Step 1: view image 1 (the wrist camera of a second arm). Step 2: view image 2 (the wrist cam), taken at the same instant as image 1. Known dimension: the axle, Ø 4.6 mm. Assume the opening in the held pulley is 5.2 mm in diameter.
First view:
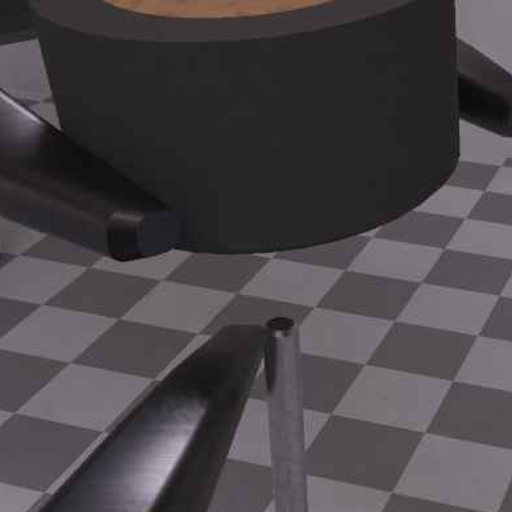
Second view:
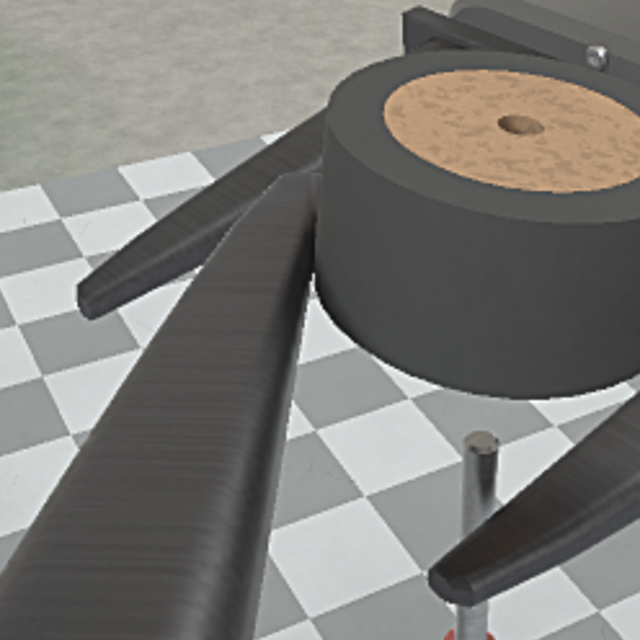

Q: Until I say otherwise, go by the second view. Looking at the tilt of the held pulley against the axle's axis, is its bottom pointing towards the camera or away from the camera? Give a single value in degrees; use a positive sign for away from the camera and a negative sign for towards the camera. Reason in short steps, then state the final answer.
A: Bottom at (492, 290)
20 mm back along its center line: (518, 139)
If it were straight, that would be at (501, 139)
The difference has a component of 0.8 px away from the camera
At about 3.93 px/mm, that's 0.8 / 3.93 = 0.2 mm
Its upper end leans asin(0.2 / 20) = 1° that way, so its bottom points towards the camera
Answer: -1

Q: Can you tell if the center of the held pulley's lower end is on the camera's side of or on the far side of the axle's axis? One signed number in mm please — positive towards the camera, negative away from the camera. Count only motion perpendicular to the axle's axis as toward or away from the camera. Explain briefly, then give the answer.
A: The second view: bottom at (492, 290), axle at (481, 439)
The first view: bottom at (271, 161), axle at (280, 323)
Let g be the gap along the axis, d the offset away from the second view's camera, and s the offset to the right in the second view
s ≈ 0.4 mm
In the second view it looks 17.4 mm out along the axis: 0.77 g + 0.64 d = 17.4
In the first view it looks 18.4 mm out along the axis: 0.87 g - 0.43 d - 0.25 s = 18.4
Solving: g = 21.8 mm, d = 1.0 mm
Answer: -1.0

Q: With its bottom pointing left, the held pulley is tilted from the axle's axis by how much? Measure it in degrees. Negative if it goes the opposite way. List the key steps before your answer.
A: Bottom at (492, 290)
20 mm back along its center line: (518, 139)
If it were straight, that would be at (501, 139)
The difference has a component of 16.8 px right
At about 9.05 px/mm, that's 16.8 / 9.05 = 1.9 mm
Its upper end leans asin(1.9 / 20) = 5° that way, so its bottom points left
Answer: 5

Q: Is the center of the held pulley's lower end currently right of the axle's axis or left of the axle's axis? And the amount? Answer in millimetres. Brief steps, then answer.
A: Bottom at (492, 290), axle at (481, 439)
Gap along the axis ≈ 21.8 mm
Pushed straight on, it lands at (484, 434)
Its miss has a component of 3.0 px right
Scale that way ≈ 7.89 px/mm
Offset = 3.0 / 7.89 = 0.4 mm
Answer: 0.4 mm right
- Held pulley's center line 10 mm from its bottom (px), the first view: (259, 77)
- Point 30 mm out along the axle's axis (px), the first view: (266, 88)
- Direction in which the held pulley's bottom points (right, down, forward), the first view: [0.03, 0.81, 0.58]
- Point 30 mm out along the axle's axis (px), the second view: (492, 234)
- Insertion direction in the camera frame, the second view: [-0.02, 0.87, 0.48]
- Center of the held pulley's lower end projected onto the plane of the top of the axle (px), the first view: (281, 327)

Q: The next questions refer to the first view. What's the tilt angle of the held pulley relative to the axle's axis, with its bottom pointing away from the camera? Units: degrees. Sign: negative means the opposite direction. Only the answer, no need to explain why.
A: 3
